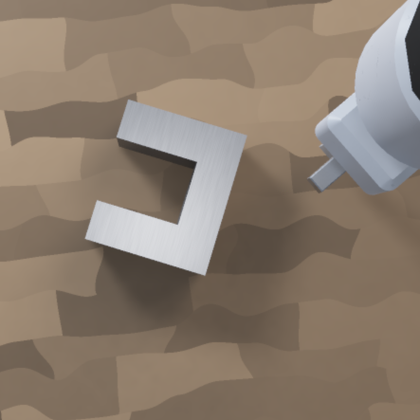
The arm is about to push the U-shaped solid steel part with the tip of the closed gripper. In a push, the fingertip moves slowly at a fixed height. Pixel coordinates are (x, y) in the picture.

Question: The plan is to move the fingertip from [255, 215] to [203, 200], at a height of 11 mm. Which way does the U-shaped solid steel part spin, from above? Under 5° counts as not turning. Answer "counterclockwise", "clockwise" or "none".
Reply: none
